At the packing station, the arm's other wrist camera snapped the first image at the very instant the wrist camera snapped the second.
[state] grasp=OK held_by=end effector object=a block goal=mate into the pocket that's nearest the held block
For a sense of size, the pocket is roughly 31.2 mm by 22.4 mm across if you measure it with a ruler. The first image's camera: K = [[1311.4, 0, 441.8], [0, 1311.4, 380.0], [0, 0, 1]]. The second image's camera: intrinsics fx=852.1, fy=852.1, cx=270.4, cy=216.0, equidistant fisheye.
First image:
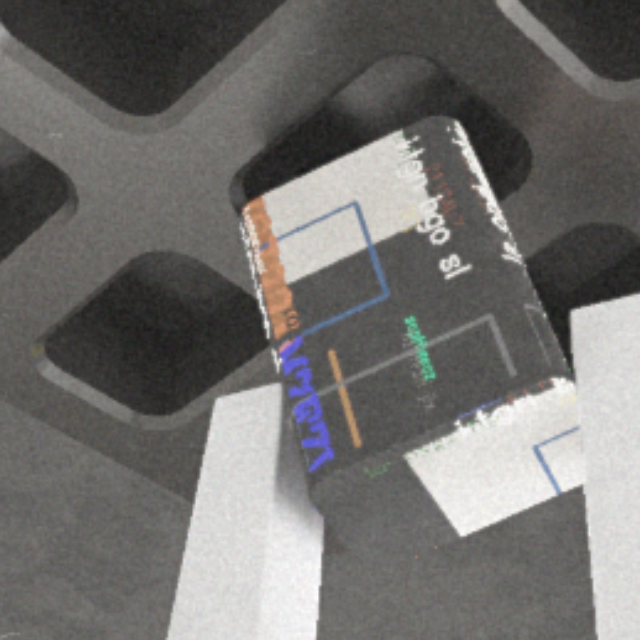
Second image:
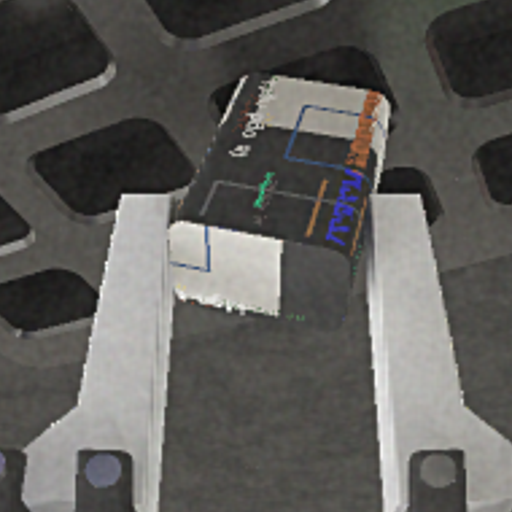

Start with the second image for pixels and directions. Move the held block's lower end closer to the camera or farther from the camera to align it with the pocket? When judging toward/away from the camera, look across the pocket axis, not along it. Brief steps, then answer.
The second image: leading end at (312, 123), pocket at (304, 112)
The first image: leading end at (370, 212), pocket at (378, 179)
Let g be the gap along the axis, d the offset away from the second image's camera, and s the offset to the right in the second image
s ≈ 1.4 mm
In the second image it looks 2.2 mm out along the axis: 0.68 g + 0.73 d = 2.2
In the first image it looks 4.0 mm out along the axis: 0.65 g - 0.67 d + 0.37 s = 4.0
Solving: g = 4.3 mm, d = -1.0 mm
Final answer: Farther
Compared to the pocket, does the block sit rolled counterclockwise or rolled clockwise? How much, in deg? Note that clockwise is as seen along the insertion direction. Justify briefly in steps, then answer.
Across its leading end, its midline runs from (240, 111) to (386, 136)
Matched to the pocket, that would run from (246, 136) to (382, 110)
So it's rolled about 24° clockwise
Final answer: Clockwise, 24°
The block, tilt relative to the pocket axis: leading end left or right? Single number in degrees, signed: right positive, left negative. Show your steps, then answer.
Leading end at (312, 123)
30 mm back along its center line: (273, 232)
If it were straight, that would be at (319, 250)
The difference has a component of 44.3 px left
At about 6.13 px/mm, that's 44.3 / 6.13 = 7.2 mm
Its rear end leans asin(7.2 / 30) = 14° that way, so its leading end points right
Final answer: 14
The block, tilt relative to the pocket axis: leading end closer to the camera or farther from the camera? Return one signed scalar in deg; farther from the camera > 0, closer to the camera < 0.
7
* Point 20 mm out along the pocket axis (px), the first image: (371, 297)
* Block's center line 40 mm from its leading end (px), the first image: (462, 475)
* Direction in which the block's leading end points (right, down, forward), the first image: [-0.26, -0.74, 0.62]
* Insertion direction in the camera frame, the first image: [0.01, -0.75, 0.66]
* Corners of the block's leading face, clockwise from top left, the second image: (240, 70), (391, 94), (381, 175), (241, 150)
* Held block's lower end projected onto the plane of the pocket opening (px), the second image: (311, 107)
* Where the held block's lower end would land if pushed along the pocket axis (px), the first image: (372, 188)
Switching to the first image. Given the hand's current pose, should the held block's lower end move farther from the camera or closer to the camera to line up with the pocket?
Closer
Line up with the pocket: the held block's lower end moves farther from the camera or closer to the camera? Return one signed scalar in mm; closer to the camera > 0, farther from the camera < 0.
1.5
